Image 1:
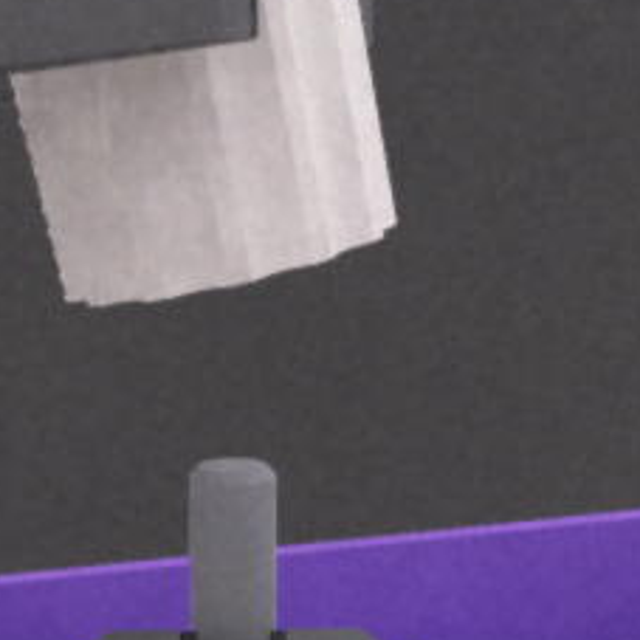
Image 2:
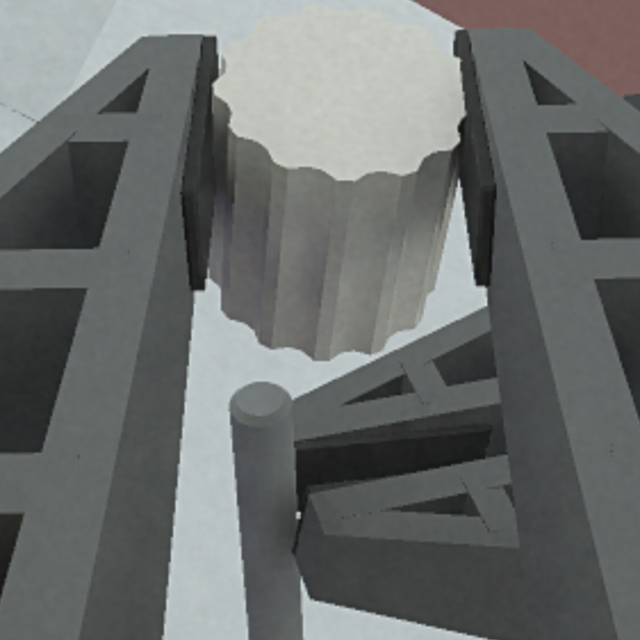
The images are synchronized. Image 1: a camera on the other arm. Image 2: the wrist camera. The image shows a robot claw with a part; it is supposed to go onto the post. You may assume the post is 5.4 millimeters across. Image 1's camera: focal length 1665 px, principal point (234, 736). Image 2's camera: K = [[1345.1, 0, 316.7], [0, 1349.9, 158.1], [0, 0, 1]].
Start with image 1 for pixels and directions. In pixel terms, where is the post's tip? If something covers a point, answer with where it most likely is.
(232, 465)
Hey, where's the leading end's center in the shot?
(230, 259)
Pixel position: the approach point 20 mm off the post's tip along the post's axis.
(229, 112)
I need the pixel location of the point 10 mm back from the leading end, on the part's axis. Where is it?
(188, 66)
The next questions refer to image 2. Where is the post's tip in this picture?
(260, 398)
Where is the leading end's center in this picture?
(321, 268)
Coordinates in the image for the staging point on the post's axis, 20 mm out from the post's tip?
(247, 207)
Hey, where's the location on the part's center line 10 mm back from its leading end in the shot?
(332, 181)
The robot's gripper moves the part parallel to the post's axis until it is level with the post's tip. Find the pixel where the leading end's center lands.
(324, 383)
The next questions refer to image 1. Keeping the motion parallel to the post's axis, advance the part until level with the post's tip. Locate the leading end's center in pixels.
(231, 486)
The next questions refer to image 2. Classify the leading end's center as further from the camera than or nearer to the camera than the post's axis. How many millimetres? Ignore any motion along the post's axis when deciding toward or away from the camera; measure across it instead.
Further, 1.4 mm
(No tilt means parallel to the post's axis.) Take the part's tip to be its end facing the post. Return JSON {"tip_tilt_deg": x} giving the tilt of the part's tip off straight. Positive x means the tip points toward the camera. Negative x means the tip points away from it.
{"tip_tilt_deg": -11.1}
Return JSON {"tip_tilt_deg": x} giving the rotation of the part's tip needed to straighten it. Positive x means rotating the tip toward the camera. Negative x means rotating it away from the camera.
{"tip_tilt_deg": 11.1}
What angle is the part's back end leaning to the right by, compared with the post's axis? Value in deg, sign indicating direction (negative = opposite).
5.4
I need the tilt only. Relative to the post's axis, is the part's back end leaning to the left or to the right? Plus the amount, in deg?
Right, 5.4 degrees
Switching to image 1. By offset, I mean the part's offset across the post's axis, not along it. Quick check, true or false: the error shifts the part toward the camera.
True
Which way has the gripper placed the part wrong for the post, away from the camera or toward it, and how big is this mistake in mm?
Toward the camera, 5.7 mm.
